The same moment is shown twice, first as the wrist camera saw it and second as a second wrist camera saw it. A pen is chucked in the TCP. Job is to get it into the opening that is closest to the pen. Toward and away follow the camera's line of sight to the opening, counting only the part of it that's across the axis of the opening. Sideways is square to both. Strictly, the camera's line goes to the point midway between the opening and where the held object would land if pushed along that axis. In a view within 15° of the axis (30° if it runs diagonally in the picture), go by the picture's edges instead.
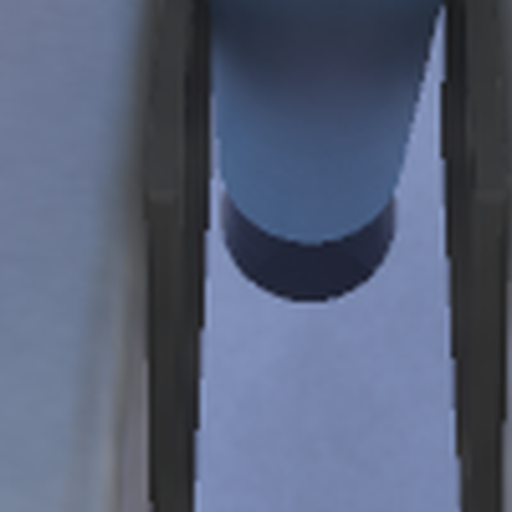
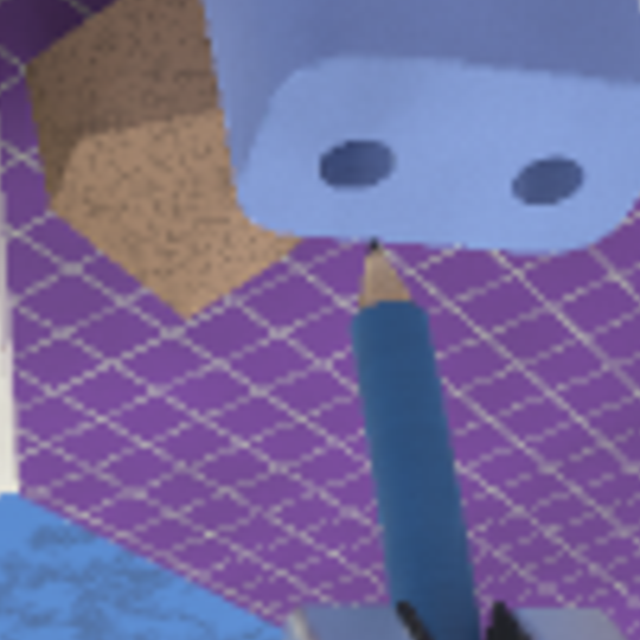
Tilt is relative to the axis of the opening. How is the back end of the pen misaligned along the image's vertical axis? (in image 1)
Tilted down
